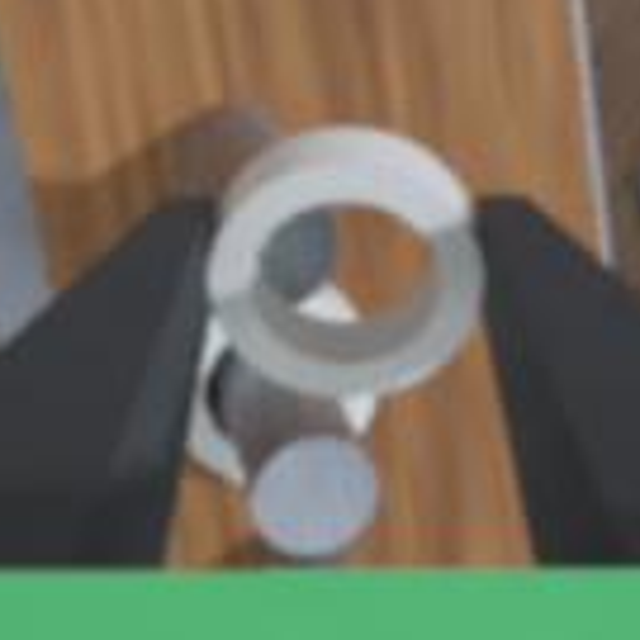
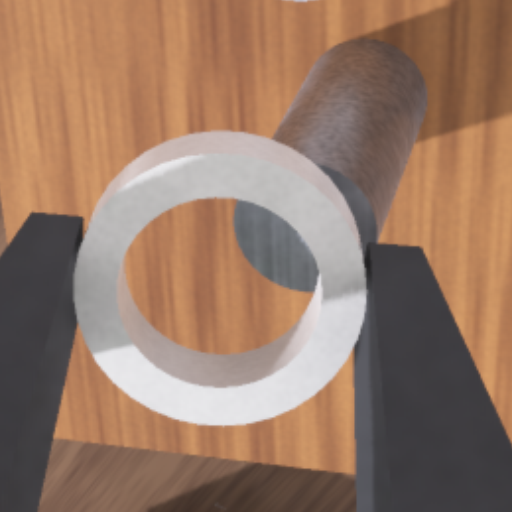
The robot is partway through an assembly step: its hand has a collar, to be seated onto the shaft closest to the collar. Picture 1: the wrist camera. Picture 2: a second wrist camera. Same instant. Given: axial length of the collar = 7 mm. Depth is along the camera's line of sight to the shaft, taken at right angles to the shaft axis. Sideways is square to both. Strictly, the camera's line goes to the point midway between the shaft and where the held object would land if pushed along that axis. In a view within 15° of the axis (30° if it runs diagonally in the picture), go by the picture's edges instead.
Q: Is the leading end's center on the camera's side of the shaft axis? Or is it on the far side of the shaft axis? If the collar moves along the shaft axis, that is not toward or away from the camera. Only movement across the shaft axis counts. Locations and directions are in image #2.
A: Far side
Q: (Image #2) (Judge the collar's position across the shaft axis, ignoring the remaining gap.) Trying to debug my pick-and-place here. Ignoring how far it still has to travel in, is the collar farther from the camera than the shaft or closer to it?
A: Farther
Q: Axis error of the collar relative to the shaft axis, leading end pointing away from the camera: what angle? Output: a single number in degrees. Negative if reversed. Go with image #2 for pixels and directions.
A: 13
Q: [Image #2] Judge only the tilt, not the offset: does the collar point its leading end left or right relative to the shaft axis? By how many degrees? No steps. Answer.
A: Left, 9°
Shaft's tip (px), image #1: (273, 250)
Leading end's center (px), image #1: (345, 243)
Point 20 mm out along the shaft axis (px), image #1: (311, 337)
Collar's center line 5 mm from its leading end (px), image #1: (345, 271)
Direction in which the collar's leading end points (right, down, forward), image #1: [0.01, -0.37, 0.93]
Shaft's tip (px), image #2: (304, 228)
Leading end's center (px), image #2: (221, 265)
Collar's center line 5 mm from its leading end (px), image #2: (219, 286)
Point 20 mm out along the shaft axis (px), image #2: (251, 341)
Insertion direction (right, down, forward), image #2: [0.31, -0.54, 0.78]
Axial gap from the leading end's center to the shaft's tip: 5.5 mm
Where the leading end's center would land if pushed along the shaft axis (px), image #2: (236, 238)
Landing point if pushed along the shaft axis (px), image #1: (333, 222)
